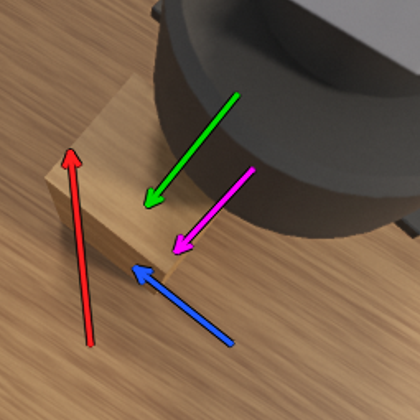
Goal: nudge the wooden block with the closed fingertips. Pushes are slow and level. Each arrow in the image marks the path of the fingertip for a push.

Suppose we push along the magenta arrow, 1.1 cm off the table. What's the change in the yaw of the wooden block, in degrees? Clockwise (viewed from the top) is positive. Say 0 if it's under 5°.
35
